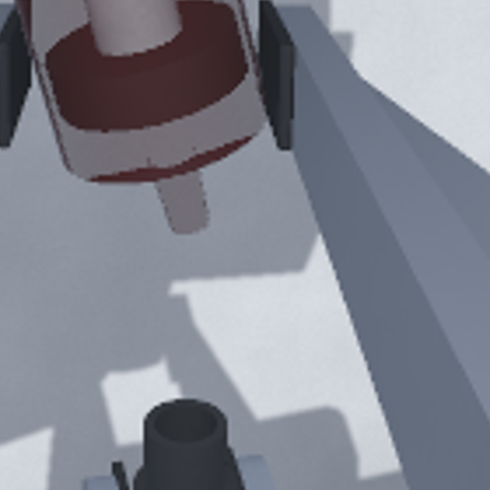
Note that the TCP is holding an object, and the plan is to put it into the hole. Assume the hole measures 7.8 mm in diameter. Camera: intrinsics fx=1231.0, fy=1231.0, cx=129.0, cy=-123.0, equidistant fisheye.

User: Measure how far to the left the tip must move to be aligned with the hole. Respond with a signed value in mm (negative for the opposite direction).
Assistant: 0.4

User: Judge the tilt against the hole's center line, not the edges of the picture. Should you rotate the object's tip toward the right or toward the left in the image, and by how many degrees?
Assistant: Toward the left, 13°

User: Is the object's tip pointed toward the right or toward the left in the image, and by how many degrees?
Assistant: Toward the right, 13°
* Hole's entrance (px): (185, 423)
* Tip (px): (190, 224)
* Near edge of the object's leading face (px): (190, 234)
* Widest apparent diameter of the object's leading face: 39 px
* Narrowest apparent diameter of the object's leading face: 18 px
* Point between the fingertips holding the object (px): (144, 41)
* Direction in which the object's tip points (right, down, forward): [0.25, 0.95, 0.21]
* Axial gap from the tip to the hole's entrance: 27.8 mm
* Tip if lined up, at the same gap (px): (186, 230)
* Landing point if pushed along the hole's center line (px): (188, 416)
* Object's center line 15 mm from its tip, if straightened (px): (190, 105)
